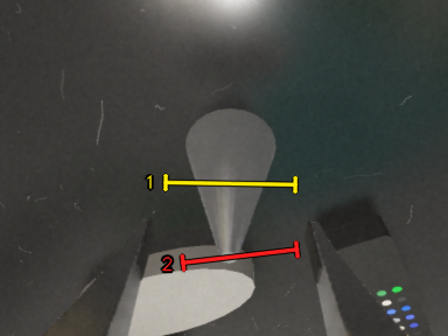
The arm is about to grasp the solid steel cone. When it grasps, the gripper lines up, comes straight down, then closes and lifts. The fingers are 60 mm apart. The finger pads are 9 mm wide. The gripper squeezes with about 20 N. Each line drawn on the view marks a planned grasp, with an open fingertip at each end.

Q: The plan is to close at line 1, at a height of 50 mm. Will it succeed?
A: No.
